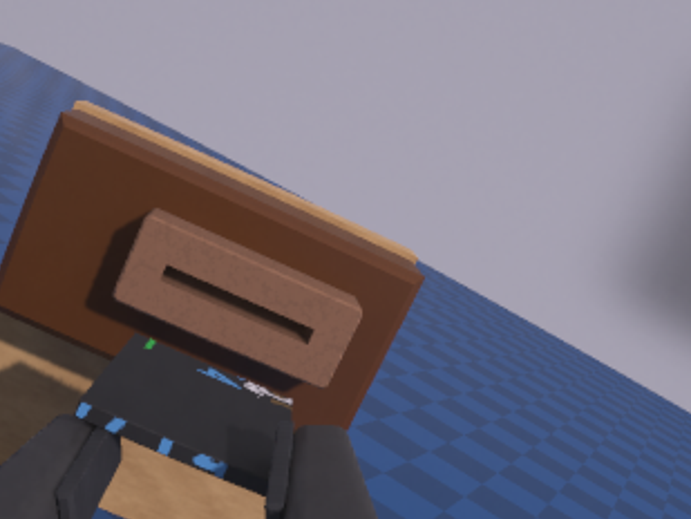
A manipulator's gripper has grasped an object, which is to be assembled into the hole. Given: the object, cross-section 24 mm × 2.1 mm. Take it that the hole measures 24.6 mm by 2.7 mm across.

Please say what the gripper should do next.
Tilt the object's rear end 4 deg right and 3 deg away from the camera, pivoting on its leading end. Shift the object 0.27 cm right and 0.74 cm towards the camera. Then slide it straight in.
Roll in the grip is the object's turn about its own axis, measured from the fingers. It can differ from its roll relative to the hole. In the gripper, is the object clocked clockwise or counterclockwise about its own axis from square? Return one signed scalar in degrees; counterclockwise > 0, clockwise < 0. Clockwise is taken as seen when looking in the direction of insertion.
-23
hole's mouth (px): x=237, y=305
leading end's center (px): x=211, y=372
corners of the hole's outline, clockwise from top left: x=166, y=264, x=315, y=329, x=307, y=344, x=159, y=280
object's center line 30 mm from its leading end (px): x=183, y=446
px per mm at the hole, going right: 6.6
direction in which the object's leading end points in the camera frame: [-0.07, -0.21, 0.98]
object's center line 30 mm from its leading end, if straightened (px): x=199, y=463
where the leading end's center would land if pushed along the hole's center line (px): x=214, y=349
